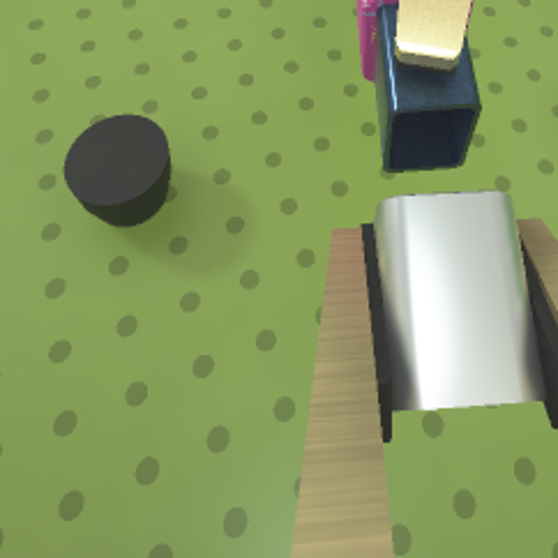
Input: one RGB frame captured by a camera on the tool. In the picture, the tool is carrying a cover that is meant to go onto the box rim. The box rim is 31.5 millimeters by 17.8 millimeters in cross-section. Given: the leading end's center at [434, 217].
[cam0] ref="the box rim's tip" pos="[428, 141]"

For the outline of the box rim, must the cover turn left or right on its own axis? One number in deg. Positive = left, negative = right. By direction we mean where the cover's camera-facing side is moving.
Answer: 1

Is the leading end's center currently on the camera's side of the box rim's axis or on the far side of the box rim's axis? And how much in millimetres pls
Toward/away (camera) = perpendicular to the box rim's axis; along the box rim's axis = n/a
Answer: 2.1 mm to the camera's side

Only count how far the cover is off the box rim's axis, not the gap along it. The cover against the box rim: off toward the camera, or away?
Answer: toward the camera

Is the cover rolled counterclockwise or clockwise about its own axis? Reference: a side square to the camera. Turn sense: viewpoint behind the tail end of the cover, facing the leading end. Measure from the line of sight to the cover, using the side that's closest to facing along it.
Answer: clockwise

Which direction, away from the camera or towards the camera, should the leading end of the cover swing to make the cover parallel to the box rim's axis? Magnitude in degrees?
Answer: 5° away

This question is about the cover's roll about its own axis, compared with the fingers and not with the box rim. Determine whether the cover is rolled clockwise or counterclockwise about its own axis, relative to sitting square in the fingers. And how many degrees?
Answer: 0°

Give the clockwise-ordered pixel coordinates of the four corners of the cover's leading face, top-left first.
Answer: [377, 195], [518, 188], [477, 234], [368, 240]

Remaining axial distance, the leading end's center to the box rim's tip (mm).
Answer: 15.8 mm

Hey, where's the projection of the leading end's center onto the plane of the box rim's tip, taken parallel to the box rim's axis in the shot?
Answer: [422, 137]
